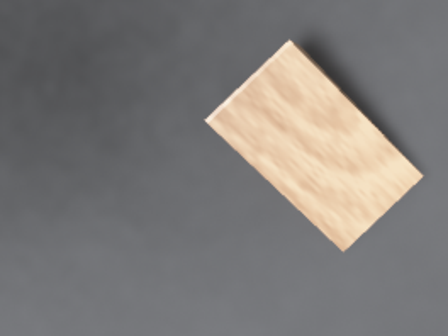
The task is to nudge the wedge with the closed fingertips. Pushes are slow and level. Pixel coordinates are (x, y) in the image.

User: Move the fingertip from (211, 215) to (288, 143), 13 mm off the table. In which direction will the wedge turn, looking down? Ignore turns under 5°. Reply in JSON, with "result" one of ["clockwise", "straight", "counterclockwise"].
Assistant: {"result": "straight"}
